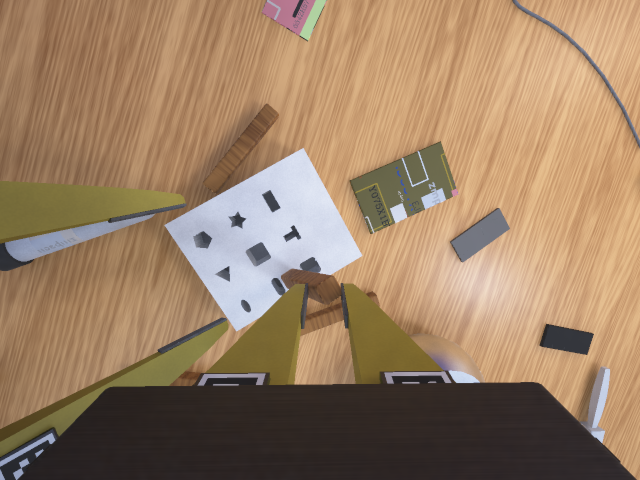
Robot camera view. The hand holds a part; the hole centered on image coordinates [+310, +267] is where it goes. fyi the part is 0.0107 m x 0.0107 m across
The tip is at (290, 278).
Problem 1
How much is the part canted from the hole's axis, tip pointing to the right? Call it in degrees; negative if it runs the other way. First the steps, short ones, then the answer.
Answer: Tip at (290, 278)
50 mm back along its center line: (315, 286)
If it were straight, that would be at (295, 302)
The difference has a component of 20.6 px to the right
At about 1.96 px/mm, that's 20.6 / 1.96 = 10.5 mm
Its back end leans asin(10.5 / 50) = 12° that way, so its tip points to the left
So: -12

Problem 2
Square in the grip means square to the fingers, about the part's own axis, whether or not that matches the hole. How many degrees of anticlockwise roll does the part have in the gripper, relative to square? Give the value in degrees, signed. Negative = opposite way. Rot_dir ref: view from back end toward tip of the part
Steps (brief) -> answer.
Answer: Across its tip, its midline runs from (284, 282) to (296, 274)
Square in the fingers, that would run from (283, 278) to (297, 278)
So it's rolled about 31° anticlockwise
So: 31

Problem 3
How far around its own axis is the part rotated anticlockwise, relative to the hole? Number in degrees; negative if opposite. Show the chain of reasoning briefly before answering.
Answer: Across its tip, its midline runs from (284, 282) to (296, 274)
Matched to the hole, that would run from (284, 282) to (296, 274)
So it's rolled about 0°
So: 0

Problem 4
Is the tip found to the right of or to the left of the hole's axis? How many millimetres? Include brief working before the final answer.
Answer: Tip at (290, 278), hole at (310, 267)
Gap along the axis ≈ 3.5 mm
Pushed straight in, it lands at (290, 277)
Its miss has a component of 20.3 px to the left
Scale that way ≈ 1.47 px/mm
Offset = 20.3 / 1.47 = 13.8 mm
So: left, 13.8 mm

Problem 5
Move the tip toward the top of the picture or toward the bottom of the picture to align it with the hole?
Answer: up

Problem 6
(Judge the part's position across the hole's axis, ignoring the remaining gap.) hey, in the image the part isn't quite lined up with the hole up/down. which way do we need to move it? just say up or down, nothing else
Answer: up

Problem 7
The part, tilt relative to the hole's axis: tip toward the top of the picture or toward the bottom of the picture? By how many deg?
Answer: down, 9 degrees

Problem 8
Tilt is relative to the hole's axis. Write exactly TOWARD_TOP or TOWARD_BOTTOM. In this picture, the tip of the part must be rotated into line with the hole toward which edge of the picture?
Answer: TOWARD_TOP

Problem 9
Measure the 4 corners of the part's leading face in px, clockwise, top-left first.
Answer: (280, 276), (292, 268), (300, 280), (288, 288)

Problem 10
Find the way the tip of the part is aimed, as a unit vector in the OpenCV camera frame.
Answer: [-0.37, 0.04, 0.93]

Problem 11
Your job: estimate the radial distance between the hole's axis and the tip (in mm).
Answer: 15.1 mm
